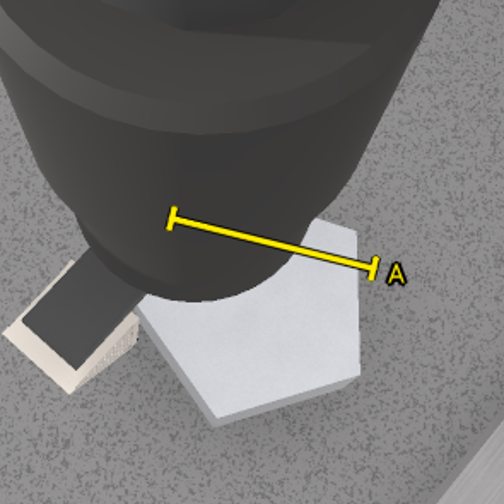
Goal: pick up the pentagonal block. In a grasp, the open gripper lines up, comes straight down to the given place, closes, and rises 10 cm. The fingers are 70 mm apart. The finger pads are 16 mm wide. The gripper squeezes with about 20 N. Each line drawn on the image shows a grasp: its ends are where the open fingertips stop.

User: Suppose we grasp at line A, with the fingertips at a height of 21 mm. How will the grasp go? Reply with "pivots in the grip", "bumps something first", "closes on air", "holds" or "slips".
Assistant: holds
